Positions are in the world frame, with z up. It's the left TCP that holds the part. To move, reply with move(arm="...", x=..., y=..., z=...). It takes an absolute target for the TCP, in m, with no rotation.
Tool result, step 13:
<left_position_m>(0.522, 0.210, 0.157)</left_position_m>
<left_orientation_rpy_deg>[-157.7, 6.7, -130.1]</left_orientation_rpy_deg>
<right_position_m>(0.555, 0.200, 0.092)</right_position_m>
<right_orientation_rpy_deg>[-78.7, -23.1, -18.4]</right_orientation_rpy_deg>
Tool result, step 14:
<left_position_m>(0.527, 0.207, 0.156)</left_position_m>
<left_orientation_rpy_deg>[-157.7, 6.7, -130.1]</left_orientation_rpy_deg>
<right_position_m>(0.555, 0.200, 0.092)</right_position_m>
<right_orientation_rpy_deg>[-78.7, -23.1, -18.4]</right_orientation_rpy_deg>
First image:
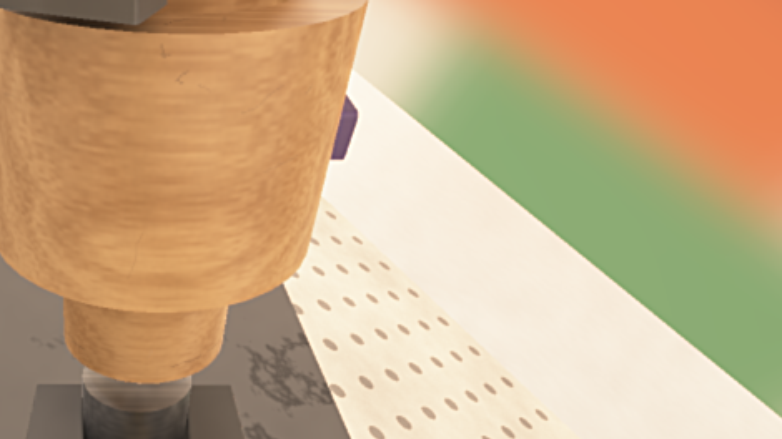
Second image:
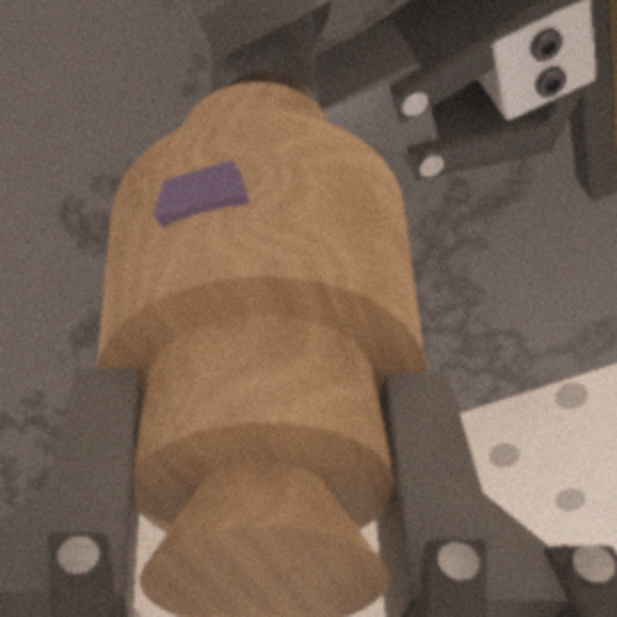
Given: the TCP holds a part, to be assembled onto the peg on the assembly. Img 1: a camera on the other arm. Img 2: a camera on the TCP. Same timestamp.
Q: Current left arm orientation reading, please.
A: [-157.7, 6.7, -130.1]

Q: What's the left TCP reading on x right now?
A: 0.527 m
